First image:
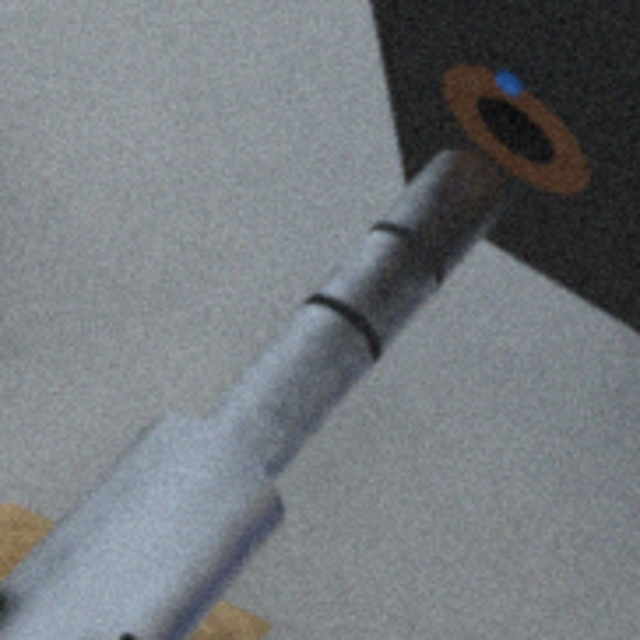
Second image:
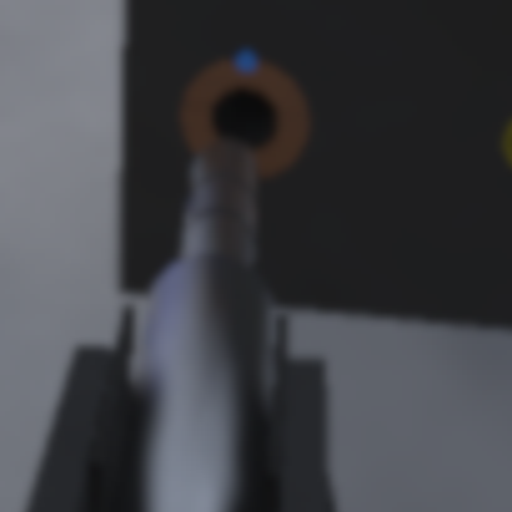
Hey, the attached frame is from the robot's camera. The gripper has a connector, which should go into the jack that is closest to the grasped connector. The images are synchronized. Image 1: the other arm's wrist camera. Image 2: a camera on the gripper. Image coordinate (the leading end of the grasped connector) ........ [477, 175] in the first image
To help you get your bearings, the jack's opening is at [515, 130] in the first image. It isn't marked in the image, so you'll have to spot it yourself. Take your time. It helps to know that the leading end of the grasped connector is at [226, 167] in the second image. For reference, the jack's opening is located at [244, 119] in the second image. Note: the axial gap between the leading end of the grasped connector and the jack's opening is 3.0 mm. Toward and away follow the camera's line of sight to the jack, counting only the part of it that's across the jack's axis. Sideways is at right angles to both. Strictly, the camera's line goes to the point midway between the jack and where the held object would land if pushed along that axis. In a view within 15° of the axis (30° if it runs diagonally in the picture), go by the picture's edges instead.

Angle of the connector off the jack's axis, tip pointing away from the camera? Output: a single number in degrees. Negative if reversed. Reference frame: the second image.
11
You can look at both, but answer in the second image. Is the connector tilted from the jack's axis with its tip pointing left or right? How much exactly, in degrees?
3 degrees left
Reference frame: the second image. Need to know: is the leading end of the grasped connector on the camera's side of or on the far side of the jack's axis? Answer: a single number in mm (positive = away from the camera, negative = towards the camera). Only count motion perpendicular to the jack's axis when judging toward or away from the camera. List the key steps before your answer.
The second image: tip at [226, 167], jack at [244, 119]
The first image: tip at [477, 175], jack at [515, 130]
Let g be the gap along the axis, d the offset away from the second image's camera, and s the offset to the right in the second image
s ≈ -0.9 mm
In the second image it looks 4.7 mm out along the axis: 0.53 g + 0.85 d = 4.7
In the first image it looks 4.3 mm out along the axis: 0.91 g + 0.39 d - 0.1 s = 4.3
Solving: g = 3.1 mm, d = 3.6 mm
Answer: 3.6
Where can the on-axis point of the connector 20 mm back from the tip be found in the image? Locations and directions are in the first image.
[311, 365]
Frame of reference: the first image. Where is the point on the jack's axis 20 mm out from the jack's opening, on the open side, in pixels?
[336, 336]
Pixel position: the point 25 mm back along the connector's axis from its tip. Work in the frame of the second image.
[213, 289]
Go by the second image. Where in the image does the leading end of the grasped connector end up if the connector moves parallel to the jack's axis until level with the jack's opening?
[229, 149]
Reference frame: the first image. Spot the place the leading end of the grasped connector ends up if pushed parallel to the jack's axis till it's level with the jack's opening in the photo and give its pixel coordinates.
[502, 146]
